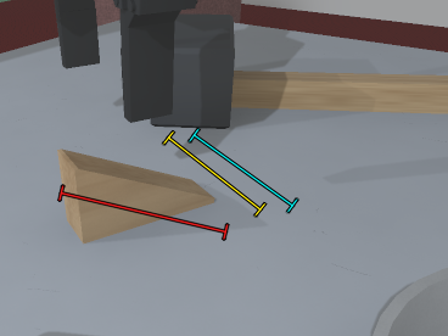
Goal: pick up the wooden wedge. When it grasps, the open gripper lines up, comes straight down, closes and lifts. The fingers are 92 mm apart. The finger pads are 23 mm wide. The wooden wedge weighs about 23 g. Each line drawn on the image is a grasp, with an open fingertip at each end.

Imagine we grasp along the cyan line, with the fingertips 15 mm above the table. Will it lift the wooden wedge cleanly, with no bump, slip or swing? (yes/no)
no
